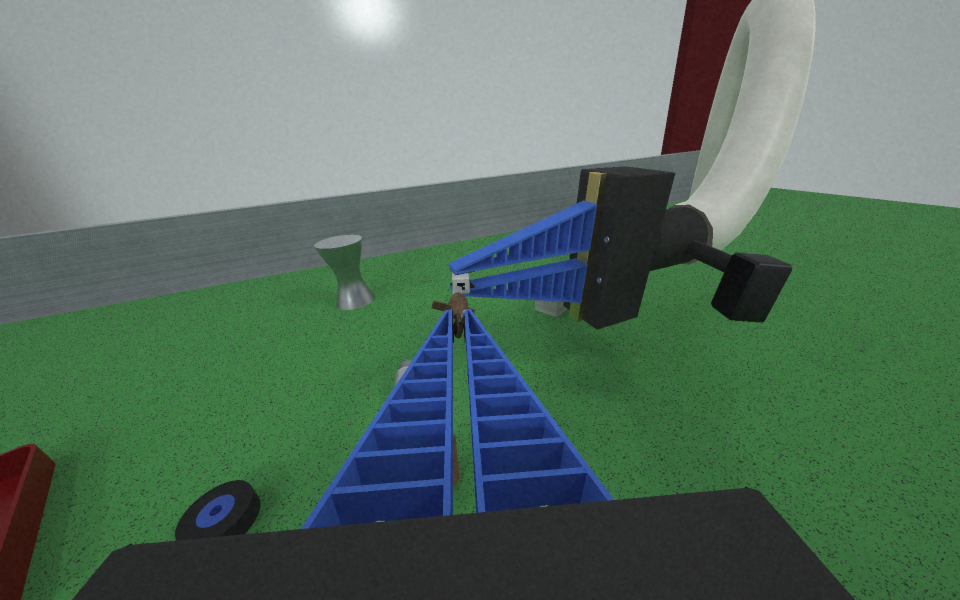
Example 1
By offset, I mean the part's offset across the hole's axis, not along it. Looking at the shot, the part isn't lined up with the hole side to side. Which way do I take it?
Right
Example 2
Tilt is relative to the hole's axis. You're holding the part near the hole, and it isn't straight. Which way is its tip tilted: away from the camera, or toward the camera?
toward
